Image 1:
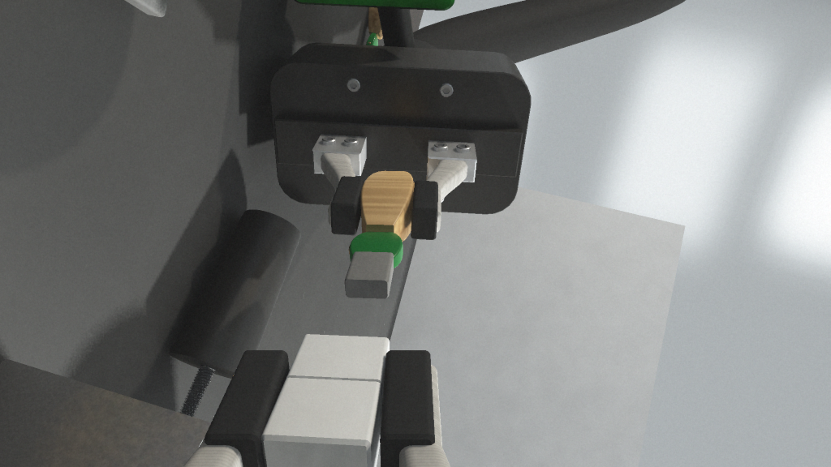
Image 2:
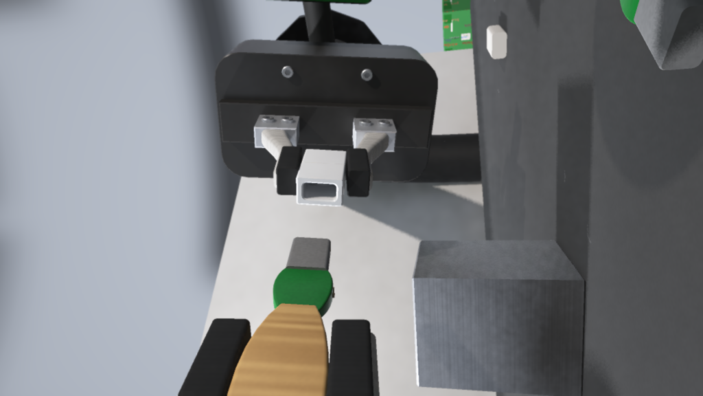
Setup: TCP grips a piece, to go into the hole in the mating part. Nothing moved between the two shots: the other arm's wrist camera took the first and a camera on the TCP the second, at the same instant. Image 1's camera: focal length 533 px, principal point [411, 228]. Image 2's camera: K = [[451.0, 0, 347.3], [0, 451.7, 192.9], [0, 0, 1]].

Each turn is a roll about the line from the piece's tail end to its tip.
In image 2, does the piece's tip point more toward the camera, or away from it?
away

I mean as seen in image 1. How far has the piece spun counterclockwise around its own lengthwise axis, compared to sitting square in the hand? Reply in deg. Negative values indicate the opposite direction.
+3
